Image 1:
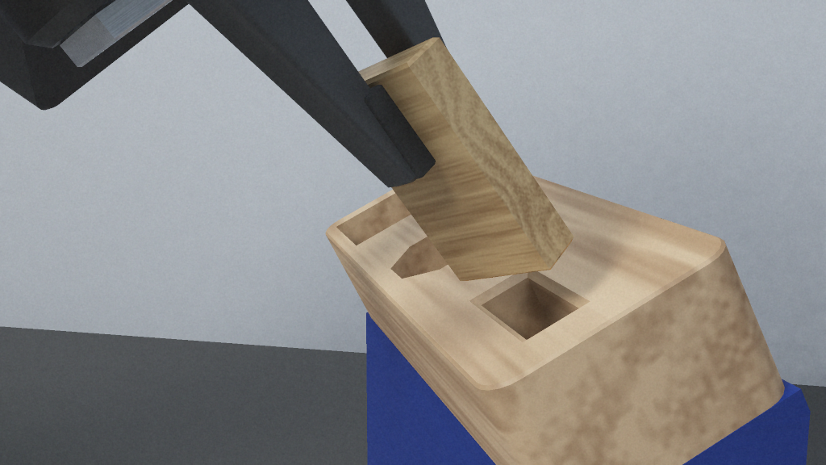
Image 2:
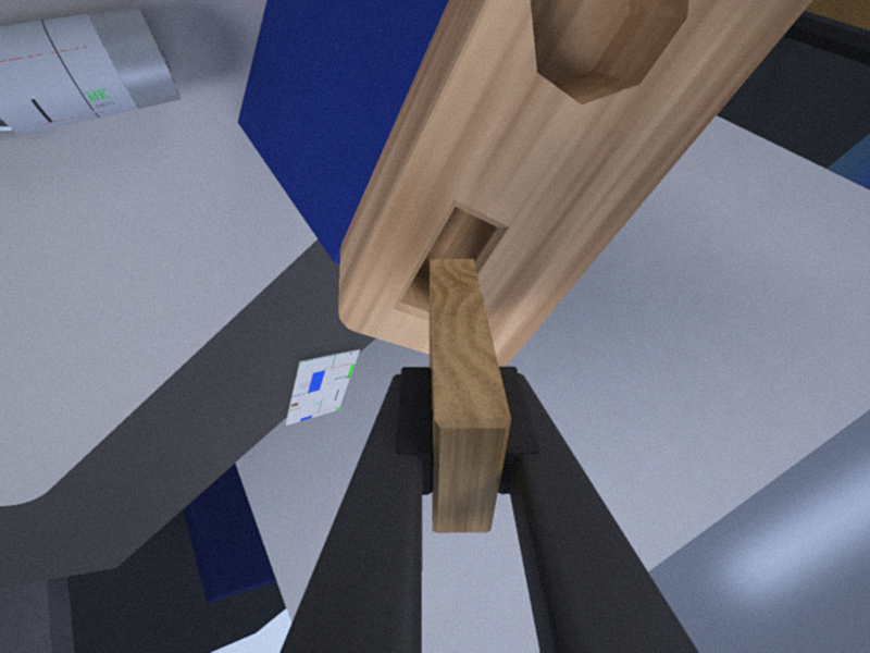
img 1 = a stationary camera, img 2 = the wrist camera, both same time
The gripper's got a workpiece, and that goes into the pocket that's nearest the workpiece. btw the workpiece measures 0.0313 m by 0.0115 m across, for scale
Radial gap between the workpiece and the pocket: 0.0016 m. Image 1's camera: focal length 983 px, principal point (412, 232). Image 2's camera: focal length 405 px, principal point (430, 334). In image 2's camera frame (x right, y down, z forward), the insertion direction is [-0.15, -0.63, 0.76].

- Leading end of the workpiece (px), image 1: (516, 262)
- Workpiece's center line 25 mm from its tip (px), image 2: (454, 364)
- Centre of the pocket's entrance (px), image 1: (525, 301)
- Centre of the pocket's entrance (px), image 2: (447, 269)
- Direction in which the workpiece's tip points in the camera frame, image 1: [0.57, 0.76, 0.31]
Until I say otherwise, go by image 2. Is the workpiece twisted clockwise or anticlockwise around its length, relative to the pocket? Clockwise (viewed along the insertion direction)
Anticlockwise
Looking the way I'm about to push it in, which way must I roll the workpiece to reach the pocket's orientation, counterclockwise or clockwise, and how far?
Clockwise, 28°.
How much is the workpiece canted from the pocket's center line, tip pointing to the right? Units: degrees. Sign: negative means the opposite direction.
6
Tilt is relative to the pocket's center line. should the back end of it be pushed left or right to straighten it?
right
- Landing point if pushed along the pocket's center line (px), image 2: (441, 285)
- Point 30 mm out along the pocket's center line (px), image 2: (470, 332)
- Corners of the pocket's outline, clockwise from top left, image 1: (477, 298), (524, 271), (579, 303), (526, 335)
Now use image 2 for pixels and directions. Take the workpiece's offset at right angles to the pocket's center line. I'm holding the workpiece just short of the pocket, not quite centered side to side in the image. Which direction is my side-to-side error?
Leftward.
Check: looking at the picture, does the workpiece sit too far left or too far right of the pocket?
Too far left
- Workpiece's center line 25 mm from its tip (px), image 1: (459, 181)
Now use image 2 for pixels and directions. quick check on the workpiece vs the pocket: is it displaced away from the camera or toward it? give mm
away from the camera, 4.5 mm
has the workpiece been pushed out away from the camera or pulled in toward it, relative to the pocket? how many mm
pushed out away from the camera, 4.5 mm
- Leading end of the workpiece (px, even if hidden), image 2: (449, 308)
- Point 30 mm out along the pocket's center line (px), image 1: (474, 197)
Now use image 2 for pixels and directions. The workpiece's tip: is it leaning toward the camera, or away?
away
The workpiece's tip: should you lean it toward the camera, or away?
toward
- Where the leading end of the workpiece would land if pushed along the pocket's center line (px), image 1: (537, 304)
